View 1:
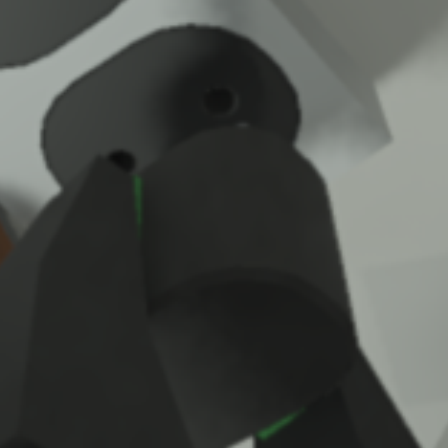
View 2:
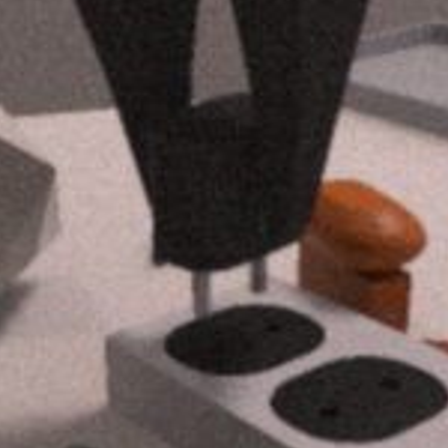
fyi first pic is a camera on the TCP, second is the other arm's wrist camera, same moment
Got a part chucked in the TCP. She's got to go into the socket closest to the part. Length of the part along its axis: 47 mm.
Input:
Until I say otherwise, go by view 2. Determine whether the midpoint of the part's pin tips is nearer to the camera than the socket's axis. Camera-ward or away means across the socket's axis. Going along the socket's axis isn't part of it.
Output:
No

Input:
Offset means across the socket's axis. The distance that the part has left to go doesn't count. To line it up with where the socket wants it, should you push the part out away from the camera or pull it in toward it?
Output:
Pull in

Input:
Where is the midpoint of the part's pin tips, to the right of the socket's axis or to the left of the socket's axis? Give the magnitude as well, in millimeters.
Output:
Left, 3.5 mm

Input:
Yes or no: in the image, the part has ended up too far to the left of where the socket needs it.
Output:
Yes

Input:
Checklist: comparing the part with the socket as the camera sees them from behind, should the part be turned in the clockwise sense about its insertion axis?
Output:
Yes

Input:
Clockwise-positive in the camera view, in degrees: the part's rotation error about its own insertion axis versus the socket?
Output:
-3°

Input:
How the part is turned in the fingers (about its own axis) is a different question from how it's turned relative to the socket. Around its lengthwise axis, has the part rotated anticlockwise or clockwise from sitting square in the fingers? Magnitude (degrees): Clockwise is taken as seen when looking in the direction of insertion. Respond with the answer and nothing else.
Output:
Clockwise, 8°

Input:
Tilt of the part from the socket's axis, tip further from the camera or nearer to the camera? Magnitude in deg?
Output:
0°
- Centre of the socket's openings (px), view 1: [169, 133]
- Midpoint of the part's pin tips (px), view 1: [191, 170]
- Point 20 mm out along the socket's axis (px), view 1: [164, 205]
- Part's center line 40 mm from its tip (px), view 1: [188, 349]
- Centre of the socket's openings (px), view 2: [244, 338]
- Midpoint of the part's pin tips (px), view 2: [230, 303]
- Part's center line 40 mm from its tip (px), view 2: [229, 142]
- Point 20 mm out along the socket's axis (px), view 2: [245, 262]
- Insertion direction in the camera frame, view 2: [0.04, 0.88, 0.47]
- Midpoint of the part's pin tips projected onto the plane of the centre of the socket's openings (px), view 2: [230, 336]
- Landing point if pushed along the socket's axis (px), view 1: [191, 139]
